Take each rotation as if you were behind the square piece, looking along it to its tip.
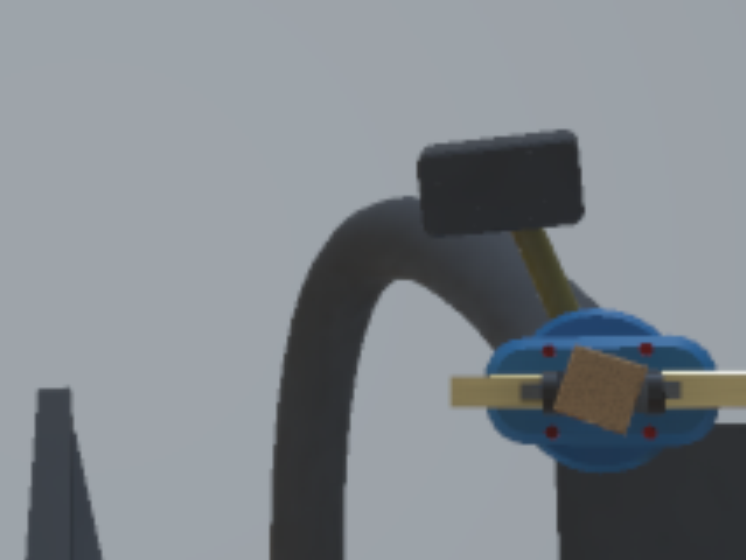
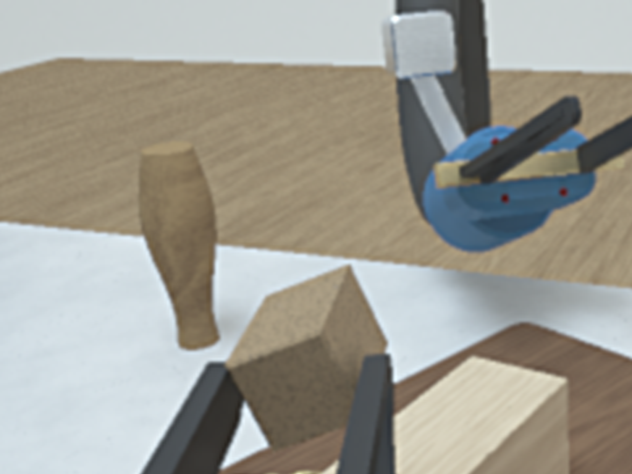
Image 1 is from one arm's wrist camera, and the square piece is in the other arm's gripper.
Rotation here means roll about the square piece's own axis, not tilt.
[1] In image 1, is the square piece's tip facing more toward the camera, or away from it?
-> toward

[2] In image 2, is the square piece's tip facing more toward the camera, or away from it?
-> away

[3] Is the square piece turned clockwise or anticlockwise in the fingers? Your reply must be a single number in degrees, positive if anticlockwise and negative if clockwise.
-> 20
